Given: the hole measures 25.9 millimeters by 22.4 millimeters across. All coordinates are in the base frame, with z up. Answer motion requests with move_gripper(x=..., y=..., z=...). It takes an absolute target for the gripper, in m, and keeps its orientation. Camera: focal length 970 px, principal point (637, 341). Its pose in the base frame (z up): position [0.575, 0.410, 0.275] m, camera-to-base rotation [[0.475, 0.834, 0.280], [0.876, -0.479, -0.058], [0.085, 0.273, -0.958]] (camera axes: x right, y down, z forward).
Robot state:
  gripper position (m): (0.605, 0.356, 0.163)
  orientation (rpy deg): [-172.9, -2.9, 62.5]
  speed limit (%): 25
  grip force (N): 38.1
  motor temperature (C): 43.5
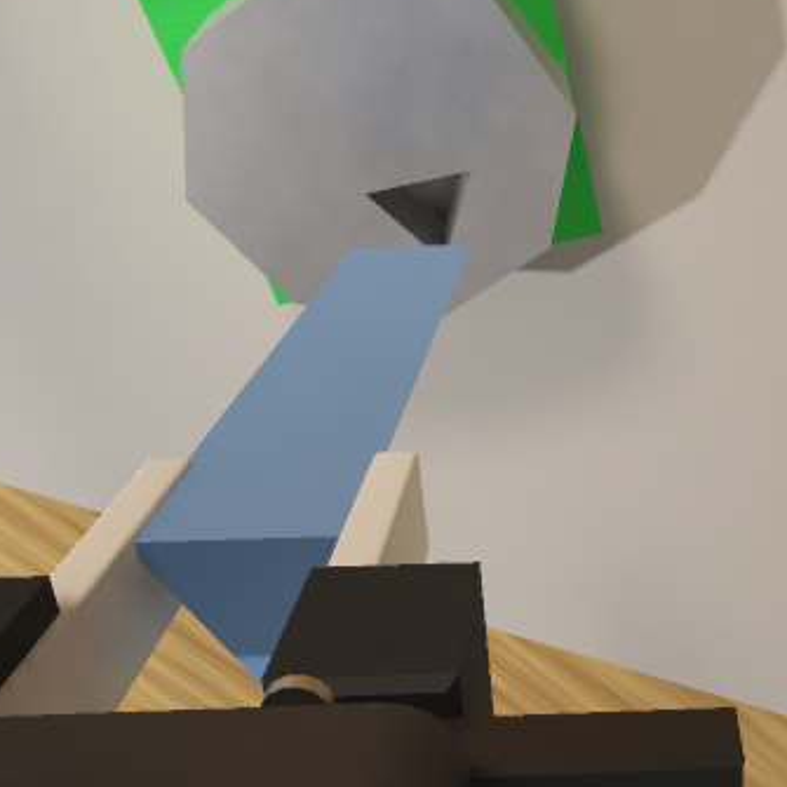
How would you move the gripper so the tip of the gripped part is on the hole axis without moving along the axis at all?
move_gripper(x=0.609, y=0.355, z=0.162)

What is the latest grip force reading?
38.1 N
